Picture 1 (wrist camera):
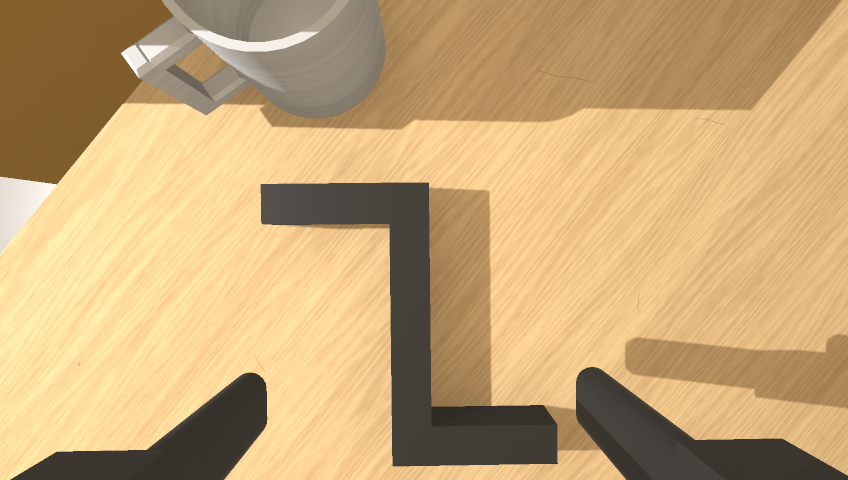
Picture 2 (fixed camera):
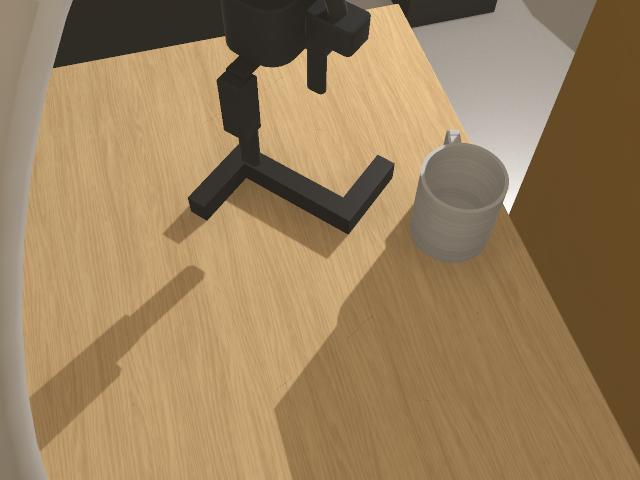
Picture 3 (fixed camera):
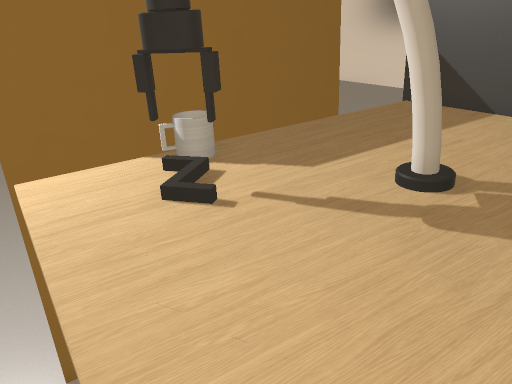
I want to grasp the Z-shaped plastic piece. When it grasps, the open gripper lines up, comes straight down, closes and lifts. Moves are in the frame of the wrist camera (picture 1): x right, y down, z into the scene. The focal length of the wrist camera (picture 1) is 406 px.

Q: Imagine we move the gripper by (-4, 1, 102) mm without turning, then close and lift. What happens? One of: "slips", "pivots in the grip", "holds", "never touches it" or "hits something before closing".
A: holds

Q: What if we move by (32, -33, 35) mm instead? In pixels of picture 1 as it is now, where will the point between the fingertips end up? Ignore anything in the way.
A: (503, 279)

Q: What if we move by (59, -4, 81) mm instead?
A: (541, 328)

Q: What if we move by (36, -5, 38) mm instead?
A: (513, 348)

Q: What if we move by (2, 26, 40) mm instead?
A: (428, 425)

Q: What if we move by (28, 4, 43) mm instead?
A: (492, 367)

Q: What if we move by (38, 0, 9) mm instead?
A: (538, 387)

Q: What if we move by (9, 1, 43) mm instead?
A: (443, 359)

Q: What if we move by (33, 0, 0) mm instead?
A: (532, 398)
